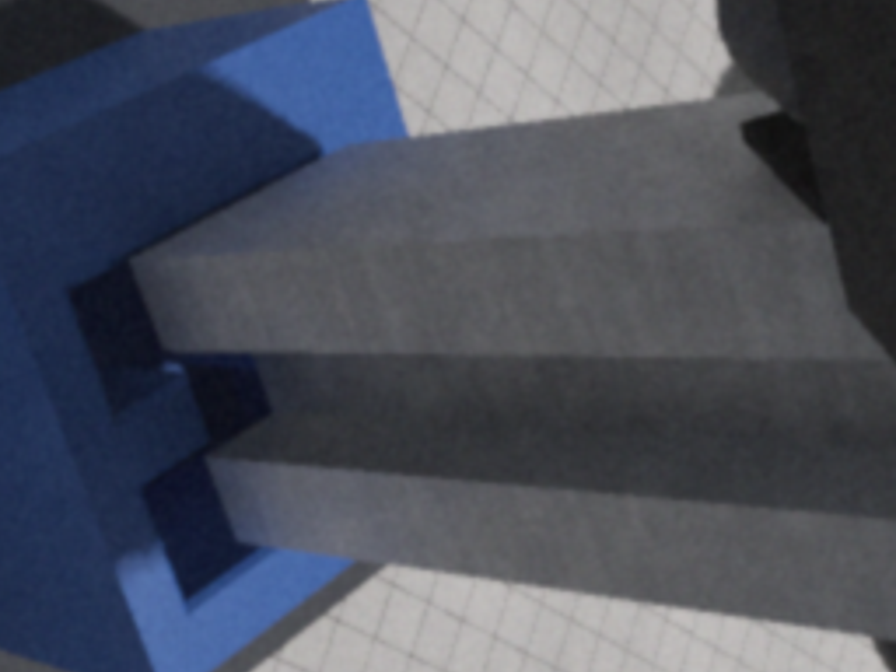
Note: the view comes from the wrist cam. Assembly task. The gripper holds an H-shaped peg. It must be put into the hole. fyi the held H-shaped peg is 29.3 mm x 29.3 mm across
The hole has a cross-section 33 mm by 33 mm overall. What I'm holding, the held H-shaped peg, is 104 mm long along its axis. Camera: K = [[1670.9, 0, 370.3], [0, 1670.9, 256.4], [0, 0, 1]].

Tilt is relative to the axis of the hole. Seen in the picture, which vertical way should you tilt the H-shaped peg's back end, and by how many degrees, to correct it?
Down, 2°

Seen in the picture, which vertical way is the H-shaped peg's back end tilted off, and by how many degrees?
Up, 2°

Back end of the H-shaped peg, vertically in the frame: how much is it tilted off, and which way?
2°, up

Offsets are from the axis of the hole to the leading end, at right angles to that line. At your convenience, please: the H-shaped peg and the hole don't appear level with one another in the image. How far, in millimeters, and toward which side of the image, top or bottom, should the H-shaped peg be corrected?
Toward the bottom, 3.9 mm

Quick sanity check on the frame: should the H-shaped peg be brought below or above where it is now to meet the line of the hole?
Below

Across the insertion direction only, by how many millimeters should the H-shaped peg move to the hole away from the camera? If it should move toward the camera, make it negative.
-1.3 mm

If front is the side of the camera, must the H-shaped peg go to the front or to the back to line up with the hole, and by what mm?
To the front, 1.3 mm.

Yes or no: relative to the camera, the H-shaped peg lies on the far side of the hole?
Yes
